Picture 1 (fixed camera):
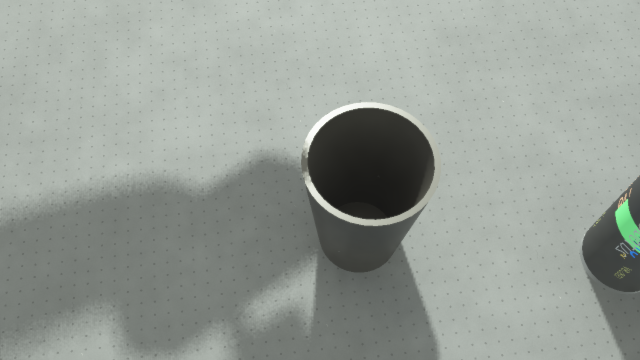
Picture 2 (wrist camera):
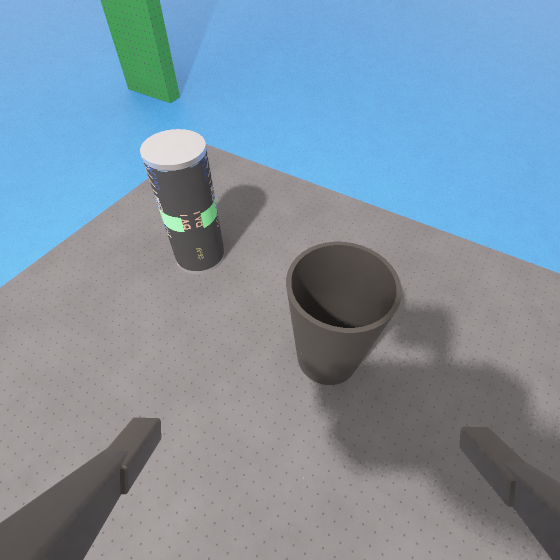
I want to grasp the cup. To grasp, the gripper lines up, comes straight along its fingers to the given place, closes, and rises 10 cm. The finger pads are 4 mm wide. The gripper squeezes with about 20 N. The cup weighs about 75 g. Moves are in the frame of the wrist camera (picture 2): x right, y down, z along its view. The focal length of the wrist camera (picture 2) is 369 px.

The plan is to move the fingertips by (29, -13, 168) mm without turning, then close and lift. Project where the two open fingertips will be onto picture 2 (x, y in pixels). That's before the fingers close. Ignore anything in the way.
(272, 321) and (388, 324)

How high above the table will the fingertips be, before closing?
67 mm

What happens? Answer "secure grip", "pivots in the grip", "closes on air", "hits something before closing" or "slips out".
secure grip

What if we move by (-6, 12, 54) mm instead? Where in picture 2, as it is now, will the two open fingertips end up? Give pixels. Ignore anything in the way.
(186, 406) and (385, 411)

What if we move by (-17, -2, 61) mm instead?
(167, 371) and (356, 376)

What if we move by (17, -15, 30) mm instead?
(233, 357) and (466, 363)

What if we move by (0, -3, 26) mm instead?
(184, 393) and (423, 399)
